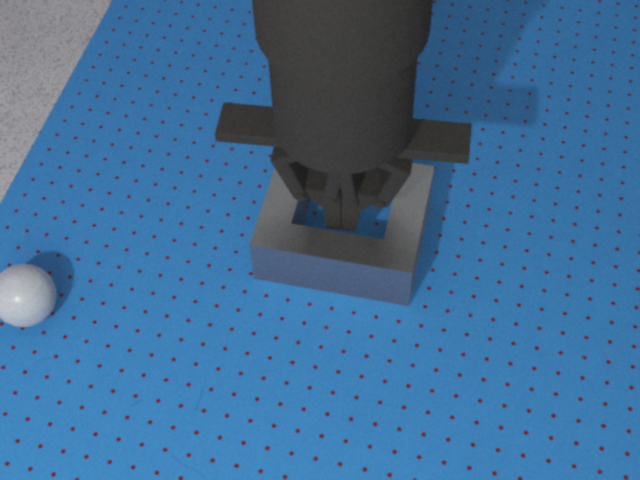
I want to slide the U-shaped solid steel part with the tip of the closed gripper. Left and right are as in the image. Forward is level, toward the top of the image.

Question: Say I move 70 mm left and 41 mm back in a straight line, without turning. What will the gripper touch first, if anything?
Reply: The U-shaped solid steel part
